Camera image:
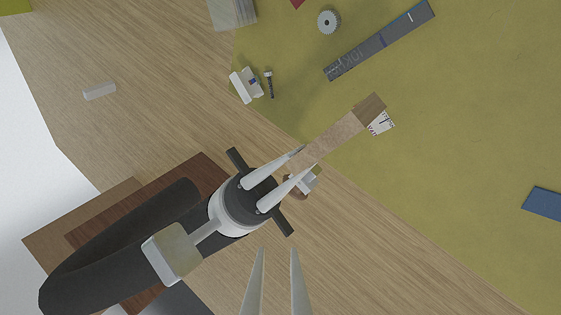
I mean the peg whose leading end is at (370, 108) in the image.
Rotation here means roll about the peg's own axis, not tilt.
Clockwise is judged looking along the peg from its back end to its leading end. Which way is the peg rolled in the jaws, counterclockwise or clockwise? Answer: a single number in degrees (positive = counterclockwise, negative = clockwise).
-4
